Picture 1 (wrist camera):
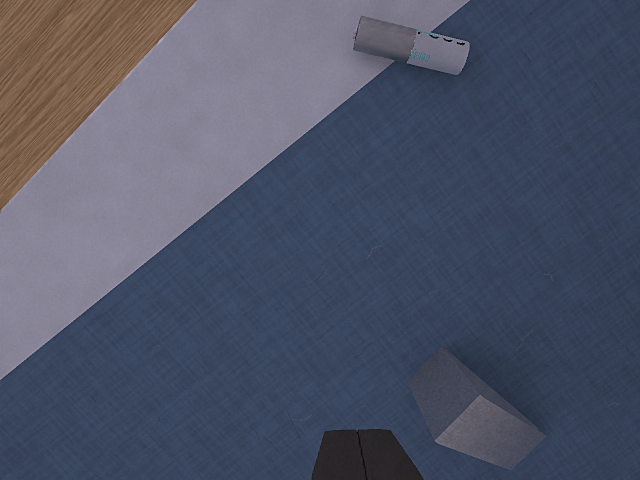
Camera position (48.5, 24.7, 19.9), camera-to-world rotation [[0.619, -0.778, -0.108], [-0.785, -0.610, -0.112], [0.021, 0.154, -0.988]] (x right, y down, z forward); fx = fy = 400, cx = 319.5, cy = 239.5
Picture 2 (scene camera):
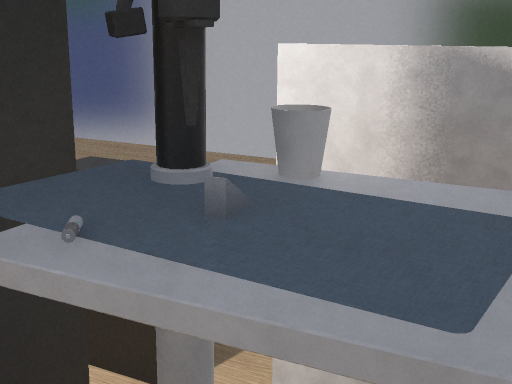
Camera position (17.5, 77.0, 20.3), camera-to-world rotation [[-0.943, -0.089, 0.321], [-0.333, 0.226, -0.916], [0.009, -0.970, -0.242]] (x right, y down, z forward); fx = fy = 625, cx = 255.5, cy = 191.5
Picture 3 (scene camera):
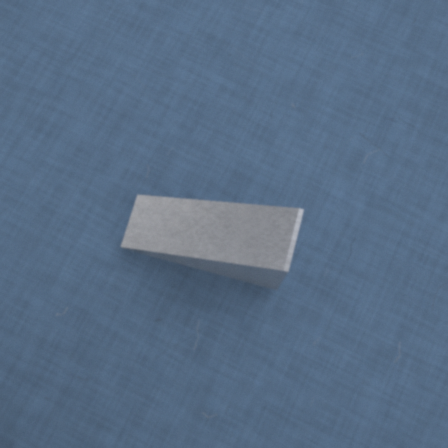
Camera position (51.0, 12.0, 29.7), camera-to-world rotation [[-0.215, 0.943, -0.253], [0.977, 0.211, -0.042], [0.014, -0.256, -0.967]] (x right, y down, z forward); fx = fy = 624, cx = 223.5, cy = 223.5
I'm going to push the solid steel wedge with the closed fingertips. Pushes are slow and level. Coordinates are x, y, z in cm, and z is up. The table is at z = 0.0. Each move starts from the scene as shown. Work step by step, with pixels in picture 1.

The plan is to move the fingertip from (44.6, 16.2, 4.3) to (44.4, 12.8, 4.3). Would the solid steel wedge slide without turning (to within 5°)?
Center of mass: (473, 412)
Path: (414, 379) to (471, 426)
The line of the push goes through the center of mass.
That leaves almost no lever to turn it.
Answer: Yes

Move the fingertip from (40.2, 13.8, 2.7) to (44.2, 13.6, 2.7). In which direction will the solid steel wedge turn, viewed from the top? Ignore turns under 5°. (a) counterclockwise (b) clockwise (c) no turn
Center of mass: (473, 412)
Path: (384, 458) to (441, 400)
Looking along the push, its line passes 2.4 cm left of the center of mass.
Pushing on the left turns it clockwise.
Answer: b

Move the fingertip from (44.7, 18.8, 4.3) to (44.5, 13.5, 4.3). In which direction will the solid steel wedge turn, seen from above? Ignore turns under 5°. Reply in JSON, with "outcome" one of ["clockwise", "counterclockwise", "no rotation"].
Center of mass: (473, 412)
Path: (368, 339) to (459, 416)
The line of the push goes through the center of mass.
That leaves almost no lever to turn it.
Answer: {"outcome": "no rotation"}
